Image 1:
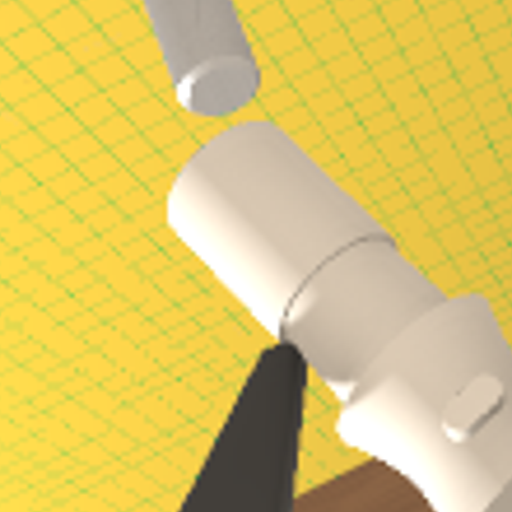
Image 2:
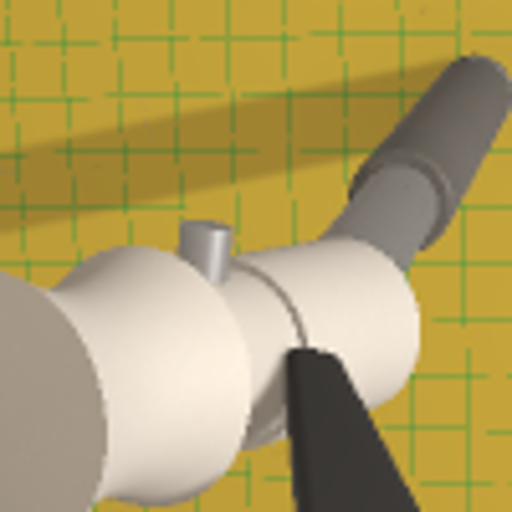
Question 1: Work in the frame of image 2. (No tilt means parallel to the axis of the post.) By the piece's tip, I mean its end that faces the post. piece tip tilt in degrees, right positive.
20

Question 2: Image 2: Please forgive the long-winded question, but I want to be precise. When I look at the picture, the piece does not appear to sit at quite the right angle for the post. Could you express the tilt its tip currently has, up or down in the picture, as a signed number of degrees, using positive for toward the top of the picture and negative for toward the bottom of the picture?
-6°

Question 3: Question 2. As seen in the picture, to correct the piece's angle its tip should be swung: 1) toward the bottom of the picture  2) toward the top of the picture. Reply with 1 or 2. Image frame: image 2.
2

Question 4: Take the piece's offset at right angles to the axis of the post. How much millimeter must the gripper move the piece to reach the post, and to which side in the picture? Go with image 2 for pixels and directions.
3.4 mm to the left

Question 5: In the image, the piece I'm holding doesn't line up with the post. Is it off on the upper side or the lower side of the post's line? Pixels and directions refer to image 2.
upper

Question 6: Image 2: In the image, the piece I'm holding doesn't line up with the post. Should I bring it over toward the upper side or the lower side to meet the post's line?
lower

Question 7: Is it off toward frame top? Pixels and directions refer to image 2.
Yes
